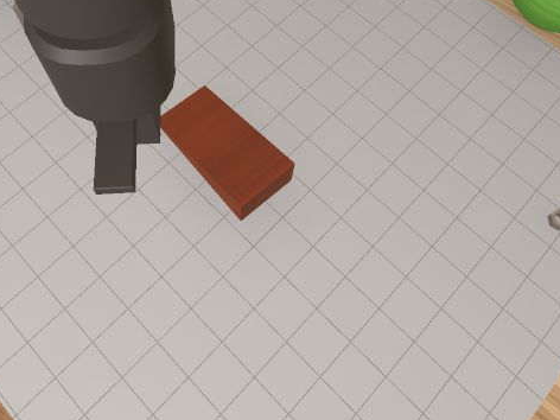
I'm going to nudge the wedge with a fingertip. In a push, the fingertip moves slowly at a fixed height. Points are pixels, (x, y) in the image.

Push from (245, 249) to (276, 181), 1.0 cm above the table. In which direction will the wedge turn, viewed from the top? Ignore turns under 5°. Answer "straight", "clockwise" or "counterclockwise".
counterclockwise
